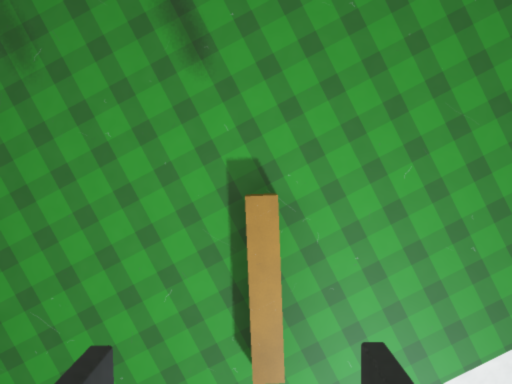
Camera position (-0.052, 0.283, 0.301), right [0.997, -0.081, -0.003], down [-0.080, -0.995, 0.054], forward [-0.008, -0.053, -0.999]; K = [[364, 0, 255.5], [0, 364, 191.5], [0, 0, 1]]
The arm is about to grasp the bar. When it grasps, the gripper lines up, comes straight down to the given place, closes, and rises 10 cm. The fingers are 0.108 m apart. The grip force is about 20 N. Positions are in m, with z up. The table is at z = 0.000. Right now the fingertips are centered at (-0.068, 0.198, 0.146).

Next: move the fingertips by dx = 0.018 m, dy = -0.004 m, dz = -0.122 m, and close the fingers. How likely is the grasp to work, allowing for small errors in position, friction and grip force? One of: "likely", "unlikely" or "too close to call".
too close to call
